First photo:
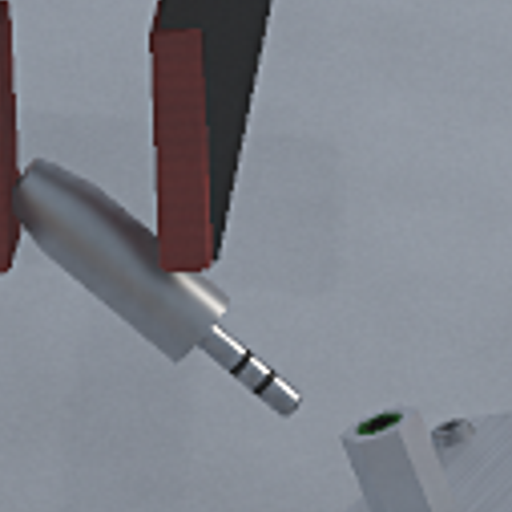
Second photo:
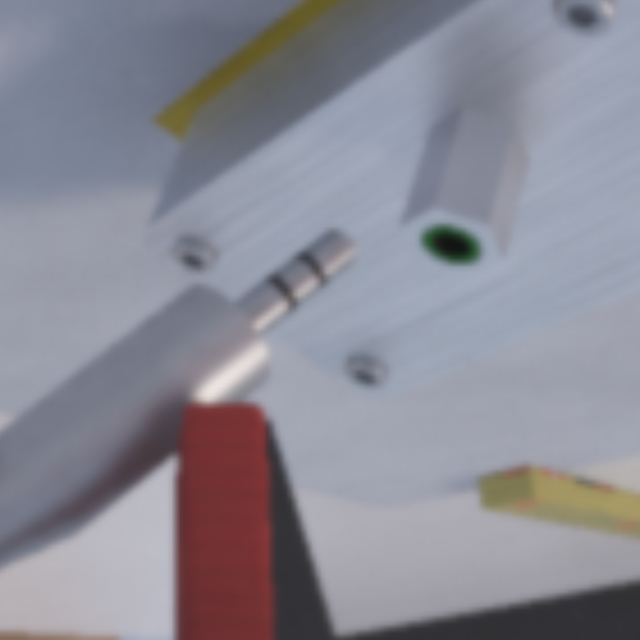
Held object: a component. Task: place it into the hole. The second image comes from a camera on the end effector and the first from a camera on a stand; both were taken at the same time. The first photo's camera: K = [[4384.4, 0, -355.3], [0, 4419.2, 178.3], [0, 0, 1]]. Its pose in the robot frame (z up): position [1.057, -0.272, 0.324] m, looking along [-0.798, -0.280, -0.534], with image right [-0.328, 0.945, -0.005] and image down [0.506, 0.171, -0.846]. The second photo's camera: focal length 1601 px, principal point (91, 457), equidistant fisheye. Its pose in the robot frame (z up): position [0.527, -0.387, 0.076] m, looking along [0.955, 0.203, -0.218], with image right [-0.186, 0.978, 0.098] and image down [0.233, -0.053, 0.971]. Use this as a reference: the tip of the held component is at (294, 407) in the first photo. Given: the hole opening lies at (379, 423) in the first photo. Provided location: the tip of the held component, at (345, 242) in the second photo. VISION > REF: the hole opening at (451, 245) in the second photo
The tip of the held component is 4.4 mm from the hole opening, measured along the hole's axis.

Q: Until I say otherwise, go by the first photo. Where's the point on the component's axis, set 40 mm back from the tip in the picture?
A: (28, 184)

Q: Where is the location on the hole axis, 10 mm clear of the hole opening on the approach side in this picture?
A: (348, 345)

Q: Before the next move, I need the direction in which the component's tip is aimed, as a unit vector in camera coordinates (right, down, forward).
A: [0.77, 0.64, 0.04]

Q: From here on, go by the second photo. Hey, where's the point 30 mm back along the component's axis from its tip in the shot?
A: (76, 452)

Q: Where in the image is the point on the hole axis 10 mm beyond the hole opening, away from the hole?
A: (424, 338)

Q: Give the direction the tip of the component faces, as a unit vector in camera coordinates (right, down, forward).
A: [0.74, -0.58, 0.33]

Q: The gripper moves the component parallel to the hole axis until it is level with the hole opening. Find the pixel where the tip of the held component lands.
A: (358, 202)

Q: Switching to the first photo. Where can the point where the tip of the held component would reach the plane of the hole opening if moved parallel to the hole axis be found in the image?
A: (308, 441)

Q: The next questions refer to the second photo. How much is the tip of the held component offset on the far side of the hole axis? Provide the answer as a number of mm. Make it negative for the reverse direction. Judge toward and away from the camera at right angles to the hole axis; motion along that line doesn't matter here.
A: -1.7

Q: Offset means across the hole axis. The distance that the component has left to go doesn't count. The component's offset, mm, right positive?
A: -8.6 mm

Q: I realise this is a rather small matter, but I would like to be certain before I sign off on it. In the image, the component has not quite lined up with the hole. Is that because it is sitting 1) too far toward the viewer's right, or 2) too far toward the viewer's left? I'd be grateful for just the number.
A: 2
